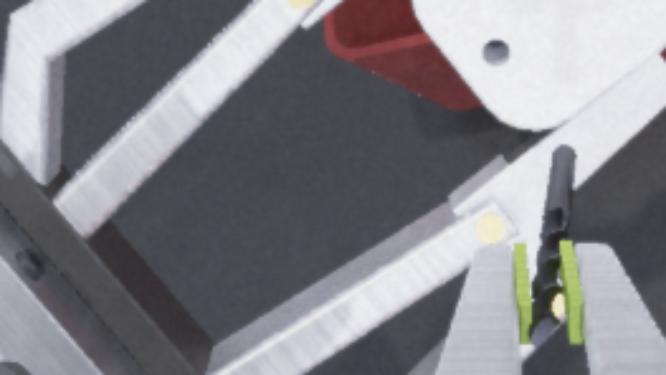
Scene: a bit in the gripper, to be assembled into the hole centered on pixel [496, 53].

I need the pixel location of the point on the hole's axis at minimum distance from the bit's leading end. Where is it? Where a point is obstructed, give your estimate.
[498, 87]
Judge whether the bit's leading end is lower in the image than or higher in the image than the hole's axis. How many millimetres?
Lower, 9.2 mm
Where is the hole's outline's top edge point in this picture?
[496, 39]
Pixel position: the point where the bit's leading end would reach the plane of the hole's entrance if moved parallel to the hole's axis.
[556, 114]
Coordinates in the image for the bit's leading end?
[564, 155]
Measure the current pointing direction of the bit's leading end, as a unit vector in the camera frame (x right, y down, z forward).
[0.12, -0.18, 0.98]
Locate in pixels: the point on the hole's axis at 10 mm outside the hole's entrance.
[497, 68]
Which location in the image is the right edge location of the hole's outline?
[510, 53]
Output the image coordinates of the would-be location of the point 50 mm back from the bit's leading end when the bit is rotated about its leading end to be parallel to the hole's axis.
[593, 296]
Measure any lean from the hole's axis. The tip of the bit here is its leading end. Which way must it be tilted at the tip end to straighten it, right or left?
left
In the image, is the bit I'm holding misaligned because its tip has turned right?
Yes
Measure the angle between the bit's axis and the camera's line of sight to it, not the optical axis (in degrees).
16°
